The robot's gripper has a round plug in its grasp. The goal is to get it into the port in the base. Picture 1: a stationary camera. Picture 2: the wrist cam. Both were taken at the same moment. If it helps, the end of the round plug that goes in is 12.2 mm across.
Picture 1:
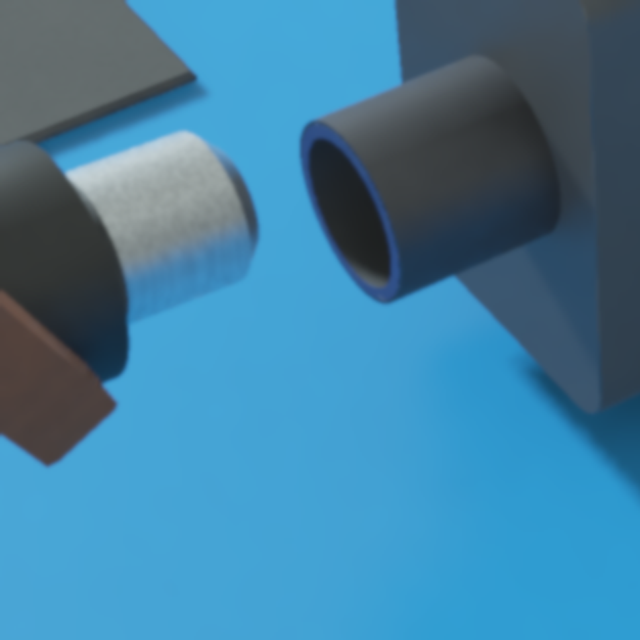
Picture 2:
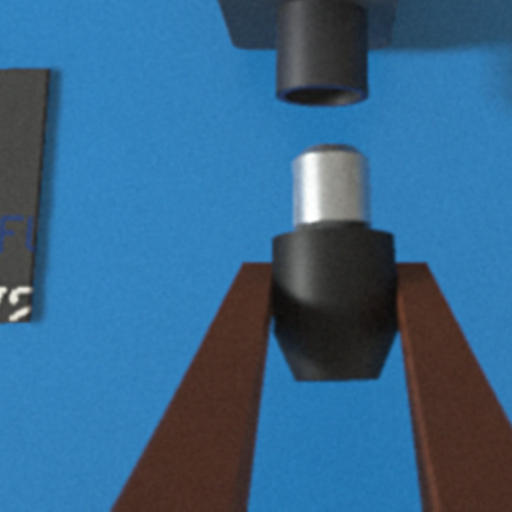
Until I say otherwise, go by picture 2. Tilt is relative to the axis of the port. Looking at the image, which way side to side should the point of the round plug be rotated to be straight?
Right

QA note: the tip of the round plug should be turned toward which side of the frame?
Right

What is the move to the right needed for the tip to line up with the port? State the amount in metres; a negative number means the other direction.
-0.001

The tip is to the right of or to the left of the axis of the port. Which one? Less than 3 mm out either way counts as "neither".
neither

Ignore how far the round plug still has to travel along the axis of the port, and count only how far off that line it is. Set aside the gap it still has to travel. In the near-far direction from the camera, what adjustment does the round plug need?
Move it farther from the camera.

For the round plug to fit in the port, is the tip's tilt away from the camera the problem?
Yes

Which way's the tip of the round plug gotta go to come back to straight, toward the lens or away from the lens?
Toward

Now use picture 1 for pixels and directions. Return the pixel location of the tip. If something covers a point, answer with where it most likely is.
(230, 199)

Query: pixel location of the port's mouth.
(350, 213)

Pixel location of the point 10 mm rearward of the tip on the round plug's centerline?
(113, 243)

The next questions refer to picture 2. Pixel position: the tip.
(330, 150)

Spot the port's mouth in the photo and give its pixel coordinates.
(322, 96)

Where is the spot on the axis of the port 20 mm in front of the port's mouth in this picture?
(321, 214)

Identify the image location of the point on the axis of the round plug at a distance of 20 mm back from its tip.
(334, 278)

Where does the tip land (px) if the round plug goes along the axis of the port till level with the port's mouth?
(331, 85)

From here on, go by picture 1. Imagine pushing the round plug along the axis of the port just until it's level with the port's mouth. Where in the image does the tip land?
(352, 149)

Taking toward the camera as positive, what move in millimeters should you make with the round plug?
-6 mm
